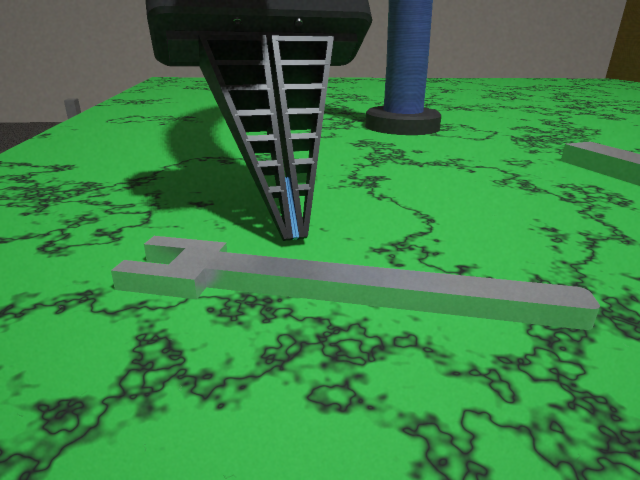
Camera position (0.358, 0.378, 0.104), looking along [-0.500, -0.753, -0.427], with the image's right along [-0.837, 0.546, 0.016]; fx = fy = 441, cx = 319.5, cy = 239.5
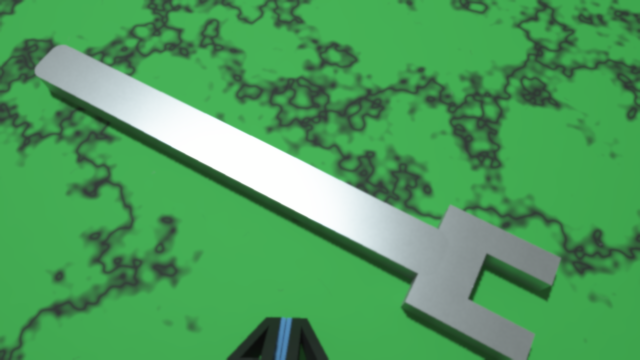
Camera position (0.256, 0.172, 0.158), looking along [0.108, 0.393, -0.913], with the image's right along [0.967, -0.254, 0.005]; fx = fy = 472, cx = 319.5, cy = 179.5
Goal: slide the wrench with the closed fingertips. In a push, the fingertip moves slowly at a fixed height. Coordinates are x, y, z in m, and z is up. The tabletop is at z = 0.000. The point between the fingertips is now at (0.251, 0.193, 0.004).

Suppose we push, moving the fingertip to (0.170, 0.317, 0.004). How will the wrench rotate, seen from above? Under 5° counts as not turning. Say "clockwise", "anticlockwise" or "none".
none

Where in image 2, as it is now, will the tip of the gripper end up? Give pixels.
(19, 64)

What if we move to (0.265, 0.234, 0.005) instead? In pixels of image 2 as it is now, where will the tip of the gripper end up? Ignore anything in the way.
(299, 196)

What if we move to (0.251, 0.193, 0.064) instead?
(268, 284)

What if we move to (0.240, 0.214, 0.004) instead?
(238, 269)
